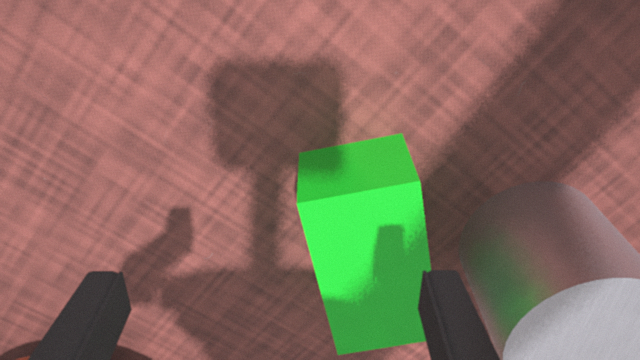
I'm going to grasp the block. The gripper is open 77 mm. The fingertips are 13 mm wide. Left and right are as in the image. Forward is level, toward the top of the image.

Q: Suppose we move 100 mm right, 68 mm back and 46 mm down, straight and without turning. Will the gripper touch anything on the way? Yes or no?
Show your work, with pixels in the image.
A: Path of the gripper's tip: (274, 290) to (530, 335)
Height above the table: 102 mm to 56 mm
After 94 mm, a finger hits the solid steel cylinder at (591, 314).
Answer: Yes

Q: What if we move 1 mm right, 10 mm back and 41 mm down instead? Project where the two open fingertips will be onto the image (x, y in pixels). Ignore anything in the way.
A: (174, 230) and (398, 230)

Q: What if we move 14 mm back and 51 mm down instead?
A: (179, 224) and (390, 223)

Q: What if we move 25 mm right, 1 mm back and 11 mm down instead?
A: (227, 266) and (498, 265)

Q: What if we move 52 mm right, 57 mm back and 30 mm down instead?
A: (324, 351) and (530, 349)
